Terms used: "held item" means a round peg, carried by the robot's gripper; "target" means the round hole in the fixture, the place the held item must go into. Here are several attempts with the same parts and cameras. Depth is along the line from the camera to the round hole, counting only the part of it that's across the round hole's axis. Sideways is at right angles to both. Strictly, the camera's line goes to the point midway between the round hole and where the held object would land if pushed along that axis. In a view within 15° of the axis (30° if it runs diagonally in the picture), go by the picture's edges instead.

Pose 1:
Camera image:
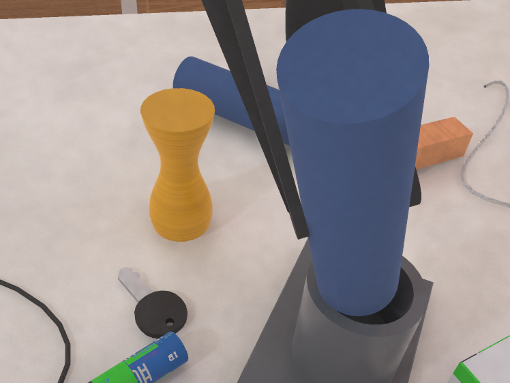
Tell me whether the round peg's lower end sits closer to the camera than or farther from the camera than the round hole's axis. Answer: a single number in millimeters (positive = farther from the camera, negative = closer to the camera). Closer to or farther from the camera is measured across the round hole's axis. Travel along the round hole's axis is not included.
-2

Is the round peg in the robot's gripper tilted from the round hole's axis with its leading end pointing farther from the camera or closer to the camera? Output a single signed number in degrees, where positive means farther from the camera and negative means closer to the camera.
20
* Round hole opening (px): (366, 284)

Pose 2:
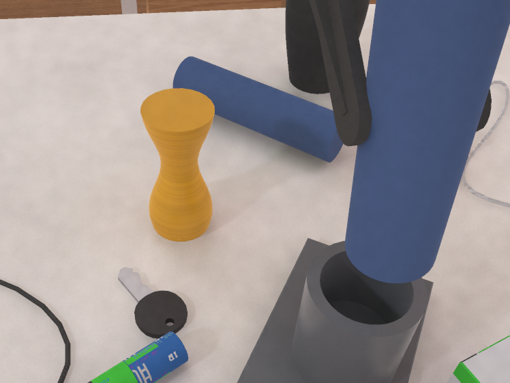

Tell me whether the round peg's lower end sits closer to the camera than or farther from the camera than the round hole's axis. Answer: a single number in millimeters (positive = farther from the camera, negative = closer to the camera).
-5

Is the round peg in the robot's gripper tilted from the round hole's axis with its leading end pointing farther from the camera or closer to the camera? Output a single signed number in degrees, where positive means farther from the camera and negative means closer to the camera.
3
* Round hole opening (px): (366, 284)

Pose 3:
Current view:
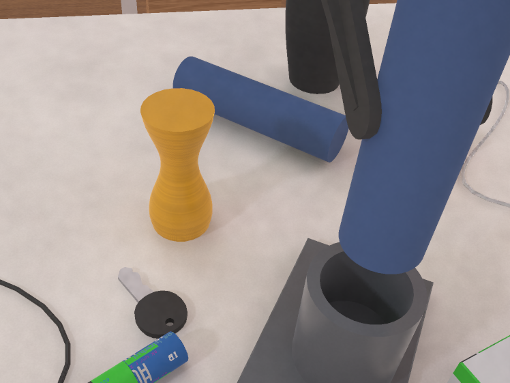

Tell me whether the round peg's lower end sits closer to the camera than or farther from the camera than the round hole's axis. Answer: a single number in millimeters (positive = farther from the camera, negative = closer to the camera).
0

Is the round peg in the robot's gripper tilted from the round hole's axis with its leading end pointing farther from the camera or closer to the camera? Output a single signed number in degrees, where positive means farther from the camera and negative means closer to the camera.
0
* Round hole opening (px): (366, 284)

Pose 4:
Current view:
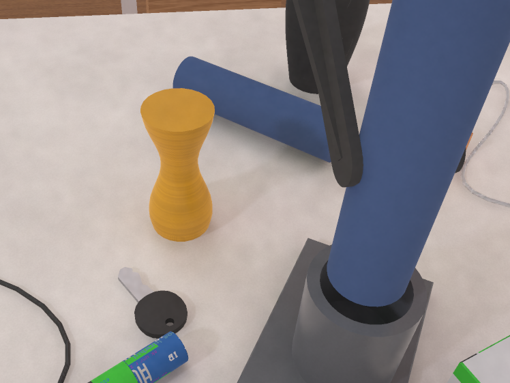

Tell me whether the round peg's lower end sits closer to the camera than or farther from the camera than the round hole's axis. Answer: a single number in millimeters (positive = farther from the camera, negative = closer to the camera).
0

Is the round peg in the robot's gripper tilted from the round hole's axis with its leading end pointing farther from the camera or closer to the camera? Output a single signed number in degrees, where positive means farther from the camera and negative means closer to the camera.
0
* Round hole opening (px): (366, 284)
